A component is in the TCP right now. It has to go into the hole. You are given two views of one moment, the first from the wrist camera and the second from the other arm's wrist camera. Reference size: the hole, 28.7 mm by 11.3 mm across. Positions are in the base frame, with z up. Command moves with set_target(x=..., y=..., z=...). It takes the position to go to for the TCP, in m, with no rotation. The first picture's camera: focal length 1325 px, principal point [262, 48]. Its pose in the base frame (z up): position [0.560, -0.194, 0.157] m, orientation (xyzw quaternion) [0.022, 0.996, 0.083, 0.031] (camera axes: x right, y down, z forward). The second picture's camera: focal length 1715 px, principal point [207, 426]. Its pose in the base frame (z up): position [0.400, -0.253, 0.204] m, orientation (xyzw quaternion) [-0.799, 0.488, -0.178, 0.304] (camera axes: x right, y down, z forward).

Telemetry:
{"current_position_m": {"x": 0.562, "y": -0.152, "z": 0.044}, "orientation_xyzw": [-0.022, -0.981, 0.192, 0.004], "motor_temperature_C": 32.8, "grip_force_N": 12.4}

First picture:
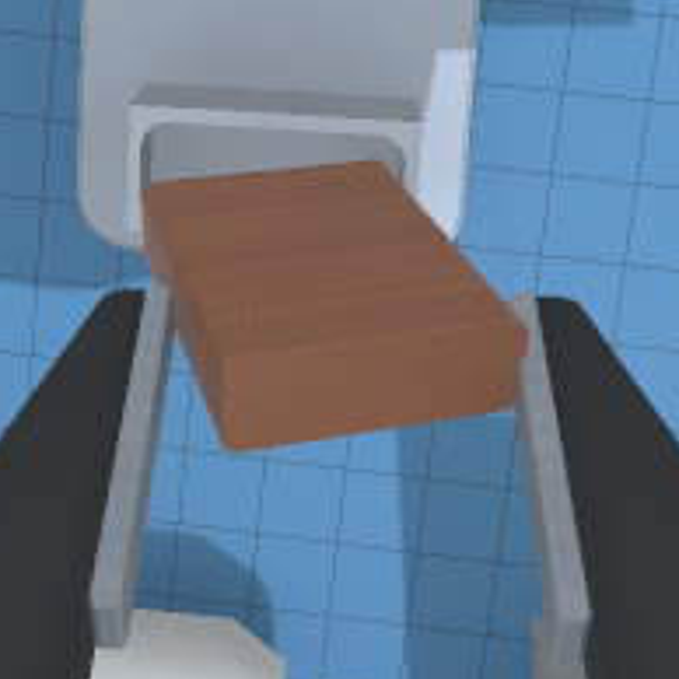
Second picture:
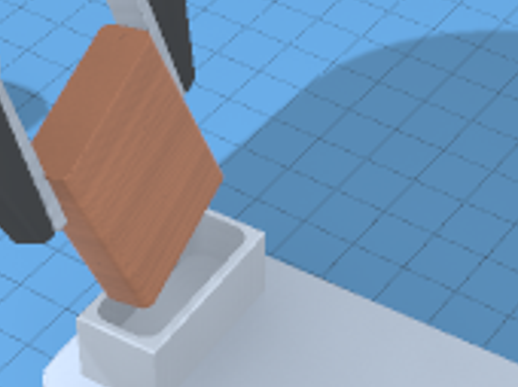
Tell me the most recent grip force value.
12.4 N
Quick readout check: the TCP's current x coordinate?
0.562
